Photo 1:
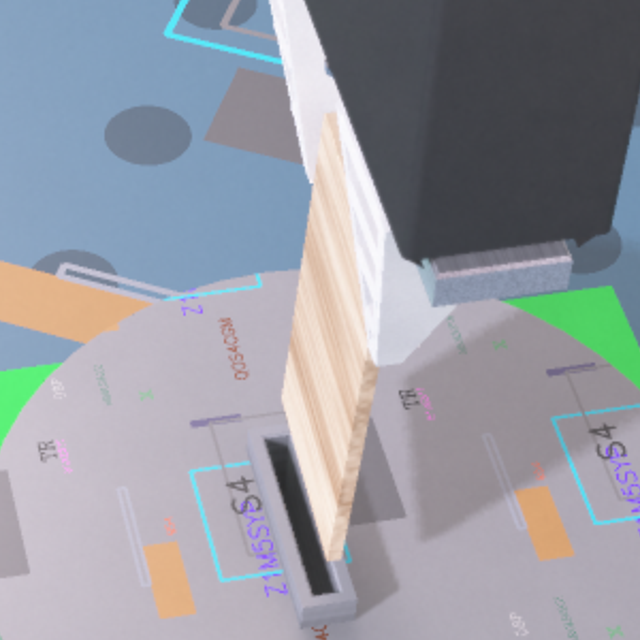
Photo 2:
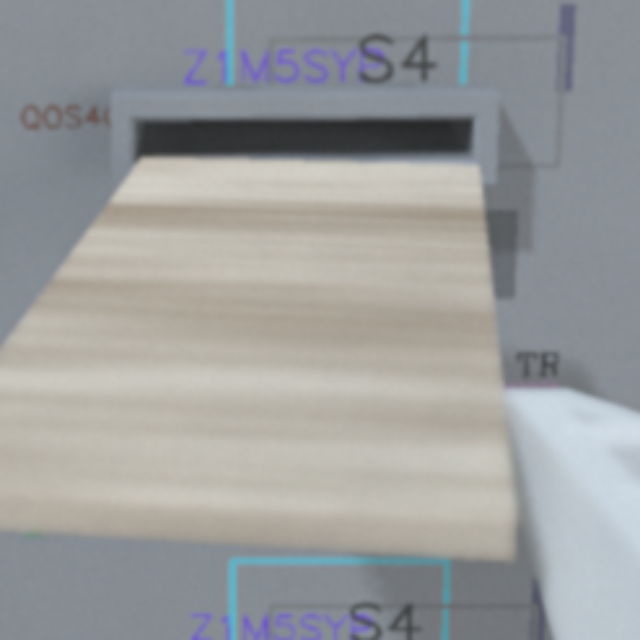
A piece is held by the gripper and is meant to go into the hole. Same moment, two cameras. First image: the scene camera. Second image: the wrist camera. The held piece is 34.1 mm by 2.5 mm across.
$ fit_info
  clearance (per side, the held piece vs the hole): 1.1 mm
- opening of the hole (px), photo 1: (301, 511)
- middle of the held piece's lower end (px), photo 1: (310, 478)
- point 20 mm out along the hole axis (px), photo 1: (308, 438)
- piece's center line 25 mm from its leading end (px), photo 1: (324, 398)
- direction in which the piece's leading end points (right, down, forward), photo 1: [-0.02, 0.56, 0.83]
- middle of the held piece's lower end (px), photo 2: (308, 172)
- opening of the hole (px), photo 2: (304, 141)
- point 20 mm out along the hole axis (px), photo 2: (315, 190)
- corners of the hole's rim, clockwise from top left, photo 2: (133, 121), (475, 118), (473, 161), (134, 164)
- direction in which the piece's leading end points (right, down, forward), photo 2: [0.15, -0.25, 0.96]
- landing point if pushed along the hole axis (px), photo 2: (303, 151)
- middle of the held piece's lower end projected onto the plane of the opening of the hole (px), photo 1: (307, 511)
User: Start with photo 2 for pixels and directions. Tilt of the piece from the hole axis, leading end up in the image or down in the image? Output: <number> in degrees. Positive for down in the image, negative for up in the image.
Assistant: 0.1
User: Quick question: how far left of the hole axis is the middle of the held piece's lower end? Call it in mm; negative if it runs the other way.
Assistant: 0.0
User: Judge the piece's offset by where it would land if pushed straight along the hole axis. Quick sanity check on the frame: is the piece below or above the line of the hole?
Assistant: Below
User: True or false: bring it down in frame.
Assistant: False
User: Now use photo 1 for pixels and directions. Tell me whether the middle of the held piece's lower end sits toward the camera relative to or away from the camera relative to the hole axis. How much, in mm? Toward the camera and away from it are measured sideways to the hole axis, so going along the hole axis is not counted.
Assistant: 0.3 mm away
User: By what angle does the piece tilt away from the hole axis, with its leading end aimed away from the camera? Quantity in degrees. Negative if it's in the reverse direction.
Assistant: 7.2
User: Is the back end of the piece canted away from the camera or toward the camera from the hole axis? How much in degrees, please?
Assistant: 7.2 degrees toward
